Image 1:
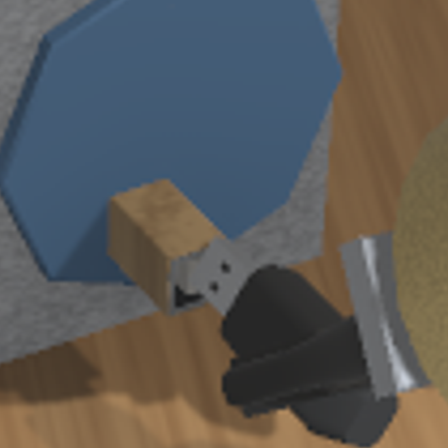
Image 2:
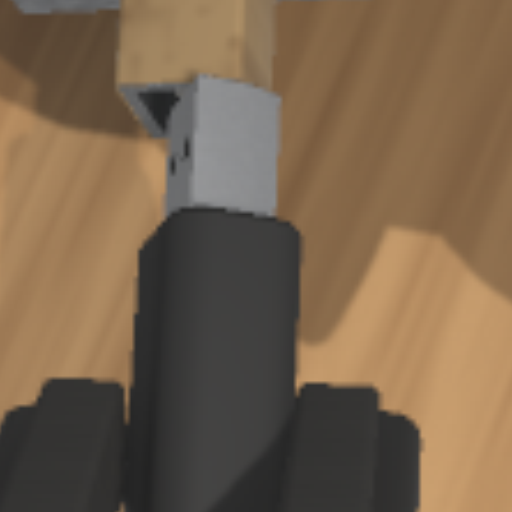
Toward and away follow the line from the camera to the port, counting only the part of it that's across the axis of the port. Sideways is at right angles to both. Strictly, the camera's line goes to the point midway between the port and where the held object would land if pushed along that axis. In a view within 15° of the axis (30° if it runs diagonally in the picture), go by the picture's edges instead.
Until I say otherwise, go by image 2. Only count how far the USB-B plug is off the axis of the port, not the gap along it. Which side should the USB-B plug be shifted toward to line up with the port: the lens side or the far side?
the far side
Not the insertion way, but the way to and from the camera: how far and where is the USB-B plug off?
3.0 mm too close to the camera
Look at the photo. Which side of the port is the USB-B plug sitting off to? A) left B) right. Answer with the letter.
B
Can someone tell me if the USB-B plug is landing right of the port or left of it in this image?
It's landing right of it.
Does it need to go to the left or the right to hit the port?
left
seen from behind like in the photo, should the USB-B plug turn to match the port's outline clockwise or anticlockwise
anticlockwise
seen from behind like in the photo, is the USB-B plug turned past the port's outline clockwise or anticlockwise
clockwise
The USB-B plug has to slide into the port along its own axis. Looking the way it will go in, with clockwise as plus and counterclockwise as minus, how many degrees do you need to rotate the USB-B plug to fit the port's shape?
-32°
